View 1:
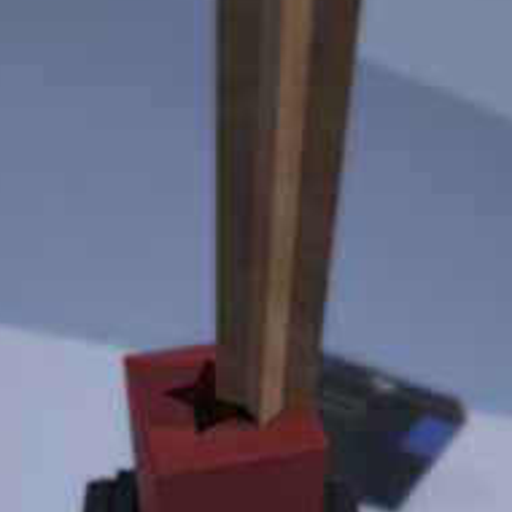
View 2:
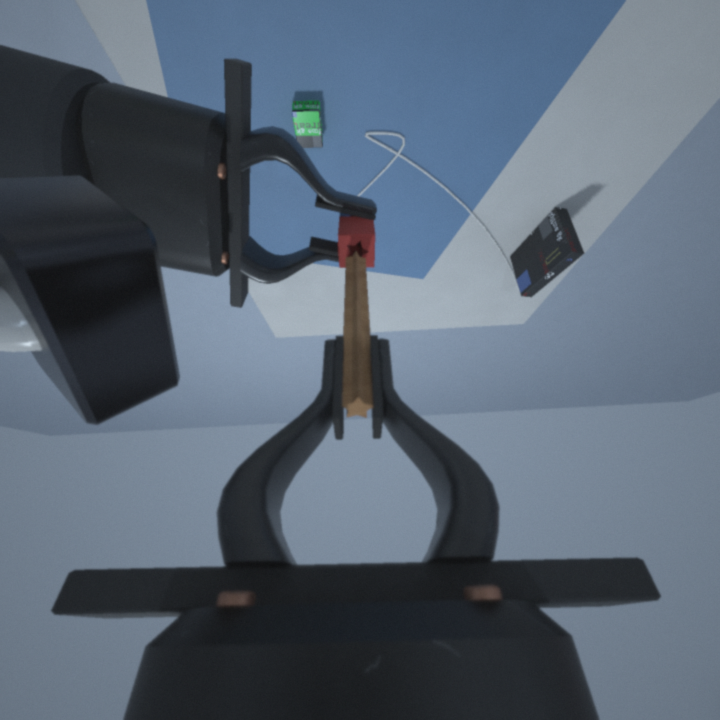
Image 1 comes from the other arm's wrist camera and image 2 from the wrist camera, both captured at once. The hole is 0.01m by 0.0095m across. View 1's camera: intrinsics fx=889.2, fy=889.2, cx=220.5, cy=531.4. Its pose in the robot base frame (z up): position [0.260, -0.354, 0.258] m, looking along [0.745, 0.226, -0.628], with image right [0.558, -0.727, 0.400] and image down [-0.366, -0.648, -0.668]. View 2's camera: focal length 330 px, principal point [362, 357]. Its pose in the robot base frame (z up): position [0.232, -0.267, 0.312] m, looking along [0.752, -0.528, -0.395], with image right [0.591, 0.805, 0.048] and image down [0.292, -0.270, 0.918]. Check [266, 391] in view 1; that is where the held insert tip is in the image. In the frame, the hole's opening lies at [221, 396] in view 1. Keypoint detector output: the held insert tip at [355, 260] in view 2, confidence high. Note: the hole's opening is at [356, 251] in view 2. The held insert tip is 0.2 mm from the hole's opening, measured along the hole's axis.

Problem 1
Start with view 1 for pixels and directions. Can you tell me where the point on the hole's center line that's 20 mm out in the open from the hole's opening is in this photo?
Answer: [222, 178]

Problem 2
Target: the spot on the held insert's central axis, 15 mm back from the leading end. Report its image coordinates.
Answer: [275, 237]

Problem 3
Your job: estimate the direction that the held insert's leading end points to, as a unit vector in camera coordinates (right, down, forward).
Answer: [0.00, 0.63, 0.78]

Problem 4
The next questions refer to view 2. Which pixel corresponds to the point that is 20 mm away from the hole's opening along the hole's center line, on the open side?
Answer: [357, 275]

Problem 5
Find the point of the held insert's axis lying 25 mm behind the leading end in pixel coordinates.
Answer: [356, 292]

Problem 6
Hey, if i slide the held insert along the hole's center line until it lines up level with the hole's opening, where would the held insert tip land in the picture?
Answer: [355, 260]

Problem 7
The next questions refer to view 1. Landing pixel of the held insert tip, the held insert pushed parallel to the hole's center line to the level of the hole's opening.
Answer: [266, 393]

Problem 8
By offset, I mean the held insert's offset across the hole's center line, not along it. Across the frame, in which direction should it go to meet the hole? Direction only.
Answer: left

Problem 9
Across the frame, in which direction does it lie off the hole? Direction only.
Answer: right

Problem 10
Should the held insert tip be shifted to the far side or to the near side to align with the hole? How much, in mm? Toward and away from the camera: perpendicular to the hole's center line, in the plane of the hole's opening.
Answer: Near side, 0.5 mm

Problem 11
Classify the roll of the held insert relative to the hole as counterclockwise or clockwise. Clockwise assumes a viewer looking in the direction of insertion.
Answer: Counterclockwise
